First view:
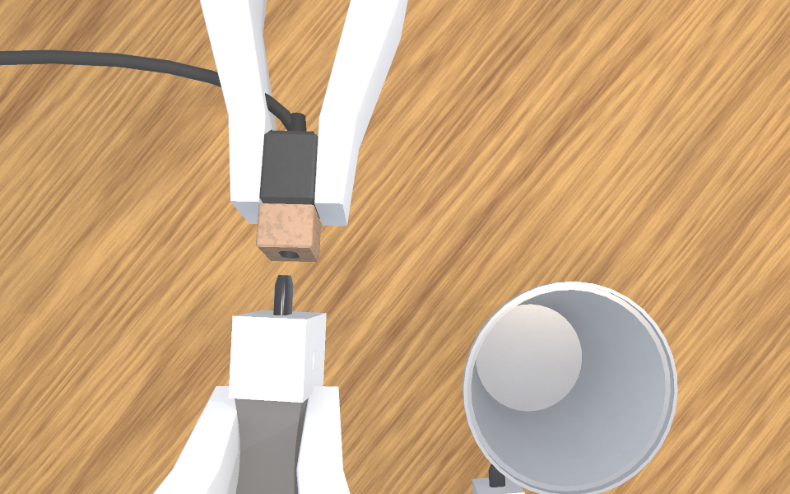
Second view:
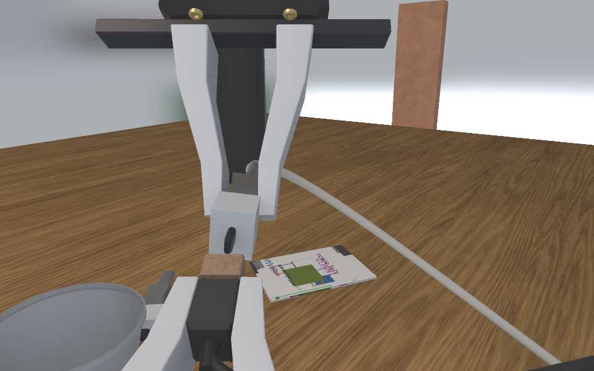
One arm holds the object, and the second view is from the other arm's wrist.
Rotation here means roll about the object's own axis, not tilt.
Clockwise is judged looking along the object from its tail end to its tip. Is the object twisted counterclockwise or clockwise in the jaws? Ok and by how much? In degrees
7° counterclockwise
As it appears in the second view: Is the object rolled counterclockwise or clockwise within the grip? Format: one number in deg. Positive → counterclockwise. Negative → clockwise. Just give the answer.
-7
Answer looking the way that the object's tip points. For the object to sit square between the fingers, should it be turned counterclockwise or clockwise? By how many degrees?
7° clockwise
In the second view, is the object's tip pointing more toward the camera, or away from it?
toward
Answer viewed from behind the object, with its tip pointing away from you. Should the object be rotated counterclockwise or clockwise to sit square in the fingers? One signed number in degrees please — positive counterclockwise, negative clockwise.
-7
